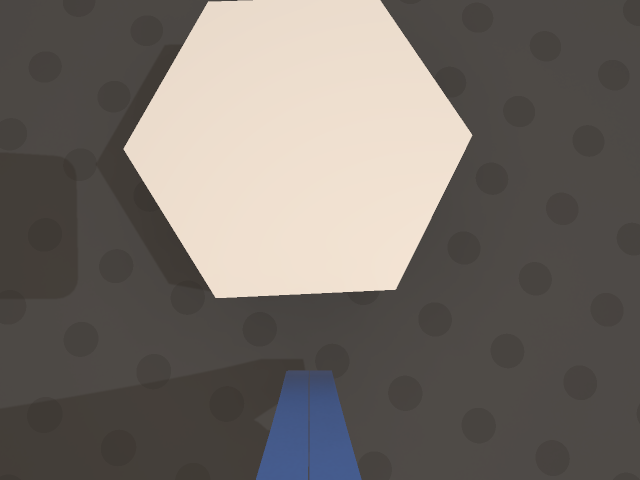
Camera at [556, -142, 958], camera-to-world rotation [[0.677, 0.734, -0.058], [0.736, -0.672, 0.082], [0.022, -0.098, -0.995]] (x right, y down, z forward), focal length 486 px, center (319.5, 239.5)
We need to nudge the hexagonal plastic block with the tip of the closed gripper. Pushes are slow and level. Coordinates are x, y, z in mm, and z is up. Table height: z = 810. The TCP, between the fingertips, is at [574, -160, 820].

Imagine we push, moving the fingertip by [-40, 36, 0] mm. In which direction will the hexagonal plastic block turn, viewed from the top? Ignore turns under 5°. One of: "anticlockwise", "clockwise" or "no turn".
no turn

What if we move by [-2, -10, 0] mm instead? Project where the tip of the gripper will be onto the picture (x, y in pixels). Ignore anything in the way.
[279, 400]
